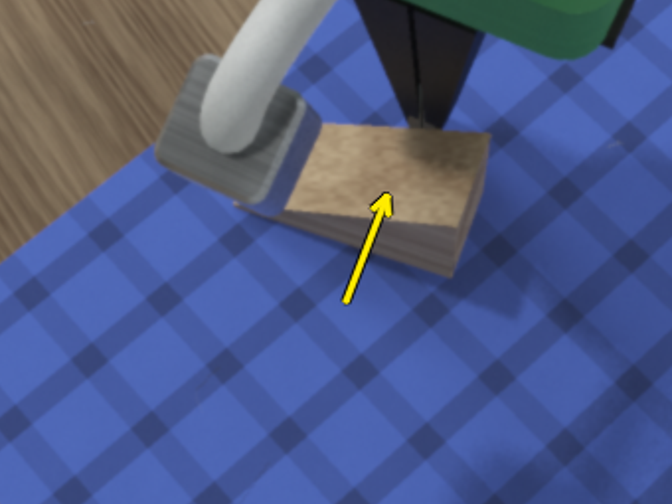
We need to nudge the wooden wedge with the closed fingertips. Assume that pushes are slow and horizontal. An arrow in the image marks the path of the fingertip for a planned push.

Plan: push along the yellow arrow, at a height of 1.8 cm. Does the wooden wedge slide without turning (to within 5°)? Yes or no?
Yes
